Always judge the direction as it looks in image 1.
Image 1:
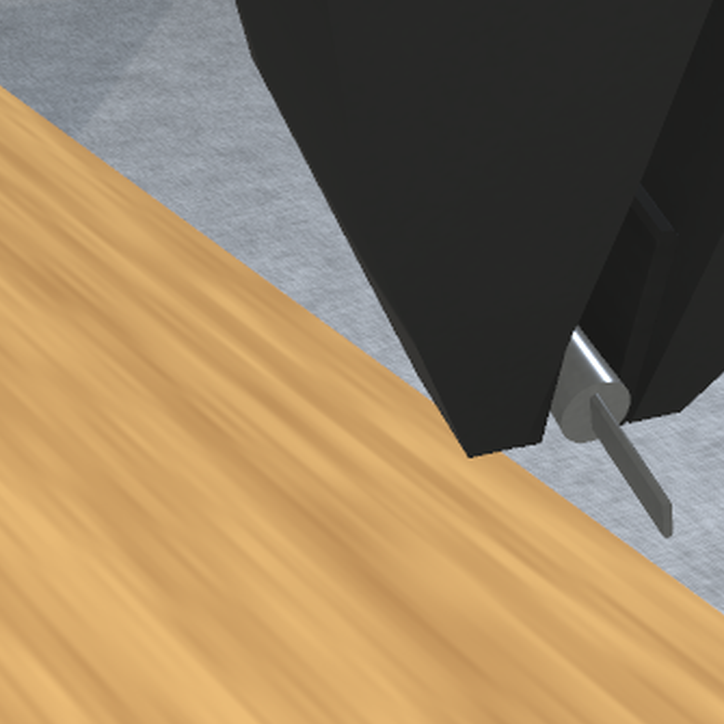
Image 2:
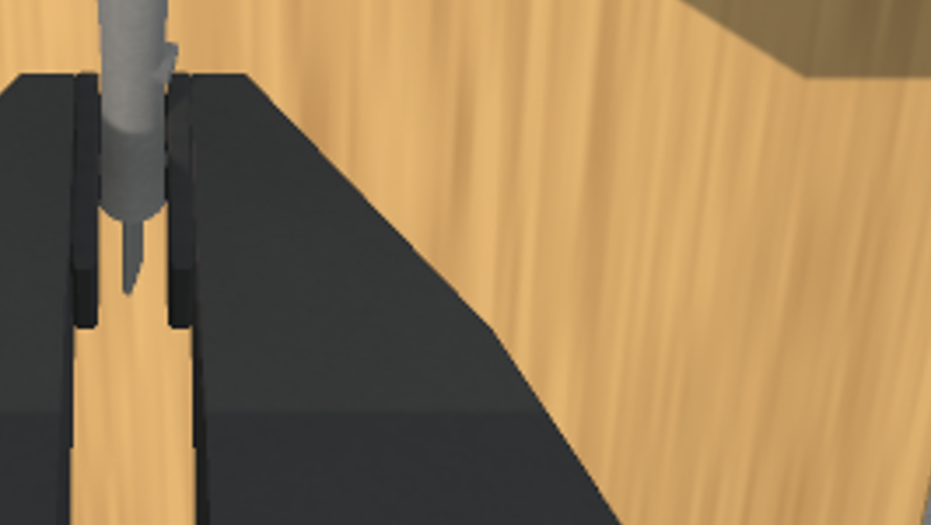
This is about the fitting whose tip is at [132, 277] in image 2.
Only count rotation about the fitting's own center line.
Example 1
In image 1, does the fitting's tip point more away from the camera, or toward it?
Toward
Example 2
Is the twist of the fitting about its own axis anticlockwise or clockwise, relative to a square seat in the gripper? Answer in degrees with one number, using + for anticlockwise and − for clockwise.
16
